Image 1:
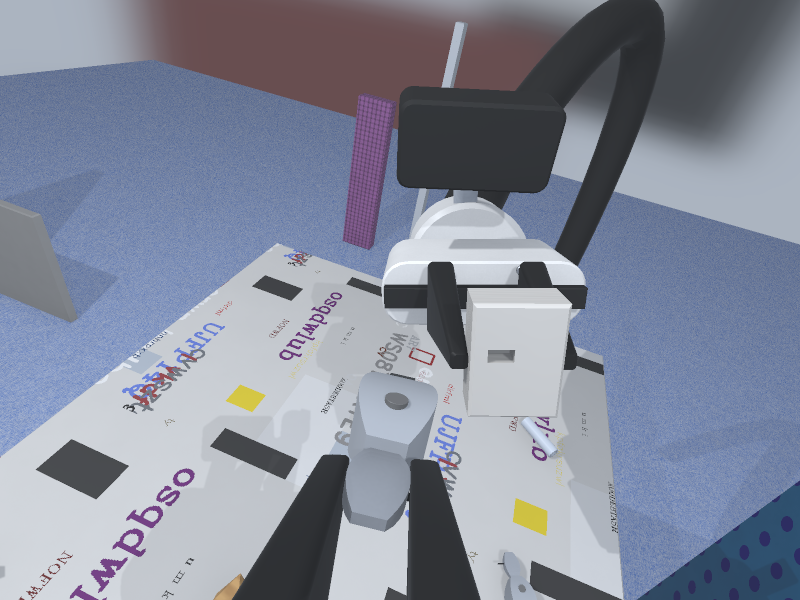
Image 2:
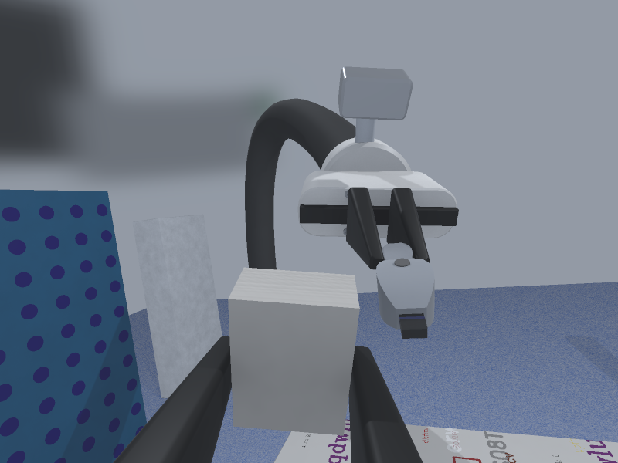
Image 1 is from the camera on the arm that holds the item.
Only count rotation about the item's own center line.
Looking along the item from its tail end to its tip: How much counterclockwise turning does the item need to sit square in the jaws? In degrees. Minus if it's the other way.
9
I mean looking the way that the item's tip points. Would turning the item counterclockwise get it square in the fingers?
yes
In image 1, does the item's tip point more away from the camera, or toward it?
away
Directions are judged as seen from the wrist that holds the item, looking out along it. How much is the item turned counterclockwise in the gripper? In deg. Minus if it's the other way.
-9
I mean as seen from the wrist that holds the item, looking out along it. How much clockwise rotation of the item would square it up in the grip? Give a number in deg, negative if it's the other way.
-9
